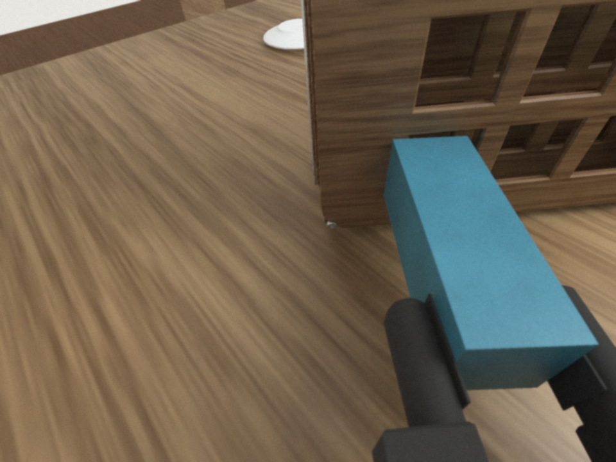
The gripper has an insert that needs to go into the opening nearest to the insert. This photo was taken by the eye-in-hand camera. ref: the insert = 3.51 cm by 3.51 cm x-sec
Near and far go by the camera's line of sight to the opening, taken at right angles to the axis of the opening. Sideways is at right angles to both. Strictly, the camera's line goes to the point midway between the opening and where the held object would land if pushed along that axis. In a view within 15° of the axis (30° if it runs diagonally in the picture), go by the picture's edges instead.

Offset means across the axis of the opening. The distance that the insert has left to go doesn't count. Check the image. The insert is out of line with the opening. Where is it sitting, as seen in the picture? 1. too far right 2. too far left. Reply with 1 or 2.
2

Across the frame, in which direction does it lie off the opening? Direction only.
left

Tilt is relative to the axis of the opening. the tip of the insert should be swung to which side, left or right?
left

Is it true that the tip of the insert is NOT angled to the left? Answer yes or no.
yes

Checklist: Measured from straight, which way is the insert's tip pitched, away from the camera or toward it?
The tip is pitched 2° away from the camera.

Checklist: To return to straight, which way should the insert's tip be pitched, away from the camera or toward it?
The tip should be pitched 2° toward the camera.
